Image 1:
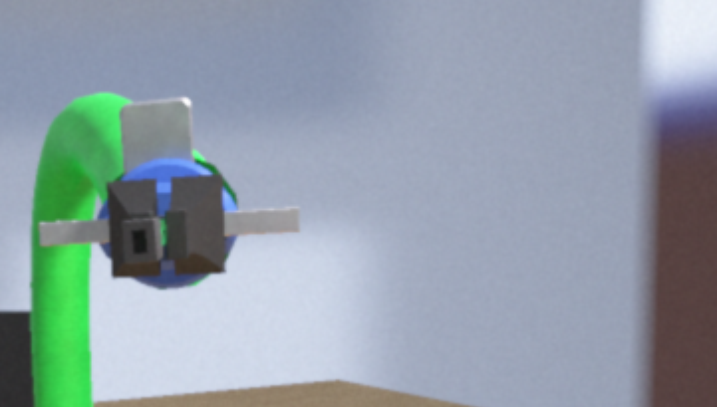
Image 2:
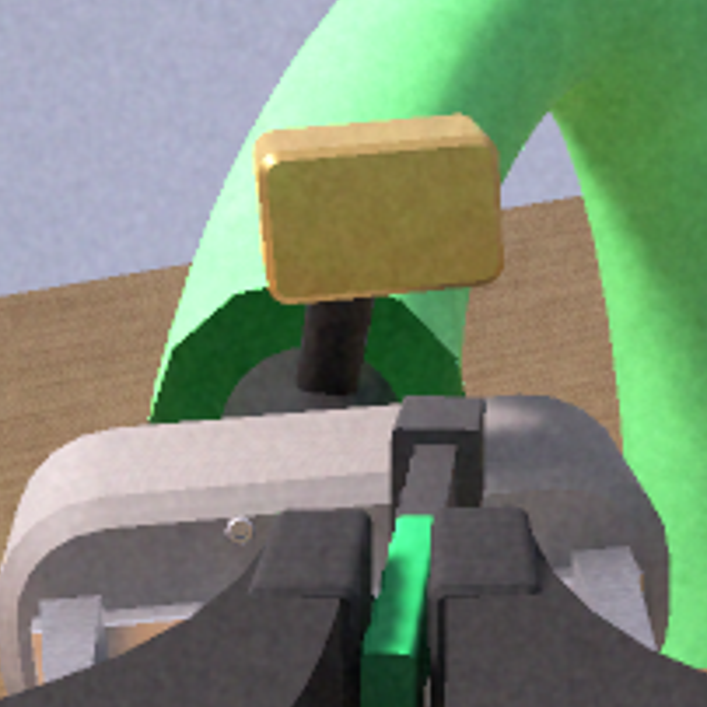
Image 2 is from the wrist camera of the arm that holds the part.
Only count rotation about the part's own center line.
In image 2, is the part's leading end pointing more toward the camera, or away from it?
Away

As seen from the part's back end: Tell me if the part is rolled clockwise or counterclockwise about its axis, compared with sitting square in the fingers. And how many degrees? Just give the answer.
2 deg clockwise

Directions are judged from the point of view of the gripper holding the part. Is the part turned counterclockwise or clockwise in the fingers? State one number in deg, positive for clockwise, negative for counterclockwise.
+2
